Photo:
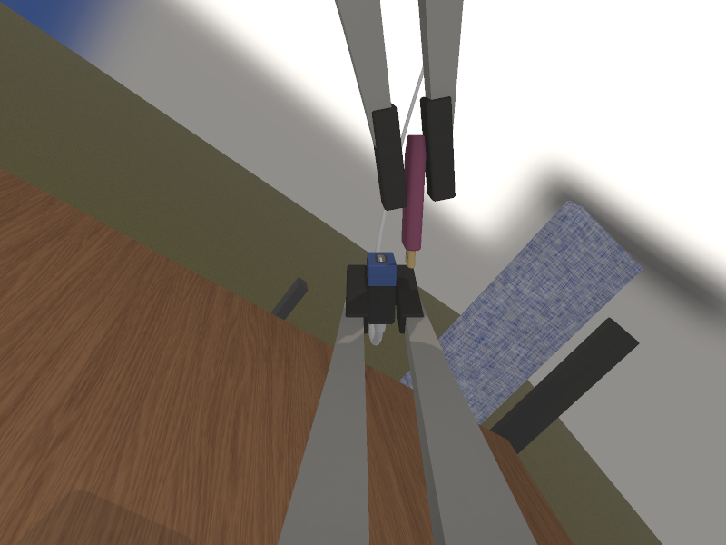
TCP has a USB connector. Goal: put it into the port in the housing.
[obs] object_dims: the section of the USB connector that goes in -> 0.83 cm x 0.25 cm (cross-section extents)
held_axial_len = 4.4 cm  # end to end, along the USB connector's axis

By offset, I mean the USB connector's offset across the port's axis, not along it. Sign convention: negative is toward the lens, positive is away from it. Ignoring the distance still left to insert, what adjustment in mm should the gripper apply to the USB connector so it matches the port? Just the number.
7
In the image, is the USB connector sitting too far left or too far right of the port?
Right
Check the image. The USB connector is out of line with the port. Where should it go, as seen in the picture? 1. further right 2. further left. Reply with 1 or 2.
2
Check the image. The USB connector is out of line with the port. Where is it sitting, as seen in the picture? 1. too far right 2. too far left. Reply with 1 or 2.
1
